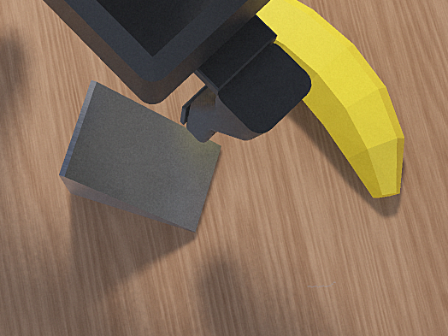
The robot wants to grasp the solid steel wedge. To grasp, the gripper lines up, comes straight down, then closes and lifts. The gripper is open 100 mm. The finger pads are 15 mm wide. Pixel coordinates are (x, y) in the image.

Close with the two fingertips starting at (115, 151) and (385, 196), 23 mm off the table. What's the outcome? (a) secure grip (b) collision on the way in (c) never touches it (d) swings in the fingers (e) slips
b
